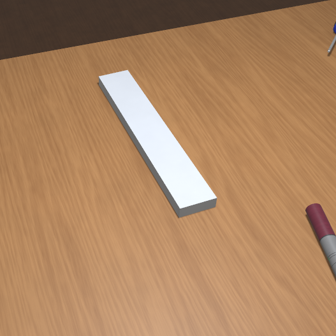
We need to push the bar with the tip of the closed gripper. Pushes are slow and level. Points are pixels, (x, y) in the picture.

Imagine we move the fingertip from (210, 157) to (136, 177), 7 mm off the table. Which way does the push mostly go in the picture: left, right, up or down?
left

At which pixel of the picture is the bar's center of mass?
(149, 133)

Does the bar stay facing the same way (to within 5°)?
No
